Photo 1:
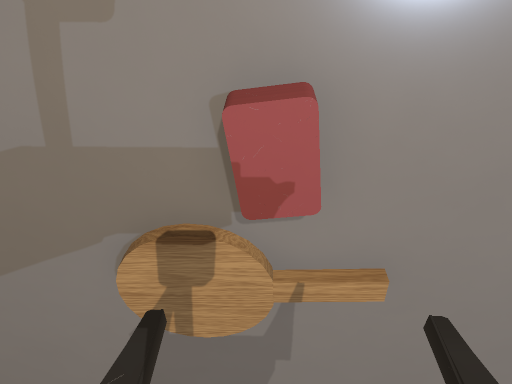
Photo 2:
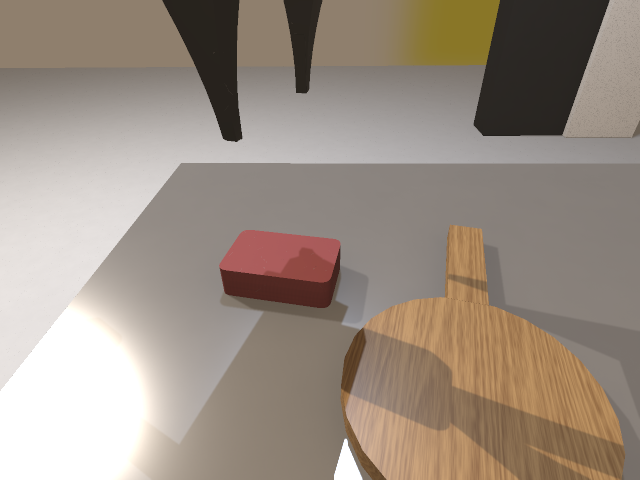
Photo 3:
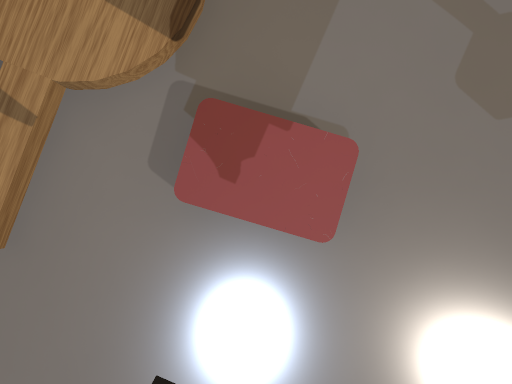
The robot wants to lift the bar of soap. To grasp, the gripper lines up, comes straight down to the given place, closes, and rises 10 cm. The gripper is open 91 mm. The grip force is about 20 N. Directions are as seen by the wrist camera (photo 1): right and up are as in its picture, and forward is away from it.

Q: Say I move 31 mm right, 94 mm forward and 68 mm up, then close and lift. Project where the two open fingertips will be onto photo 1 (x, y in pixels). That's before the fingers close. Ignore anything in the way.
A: (254, 154) and (399, 155)

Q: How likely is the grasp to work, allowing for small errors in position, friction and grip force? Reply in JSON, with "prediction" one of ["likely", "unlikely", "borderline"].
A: {"prediction": "unlikely"}

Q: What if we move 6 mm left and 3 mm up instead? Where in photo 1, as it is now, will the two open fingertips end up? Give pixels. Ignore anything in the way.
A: (148, 307) and (408, 312)

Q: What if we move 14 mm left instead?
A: (126, 315) and (385, 321)
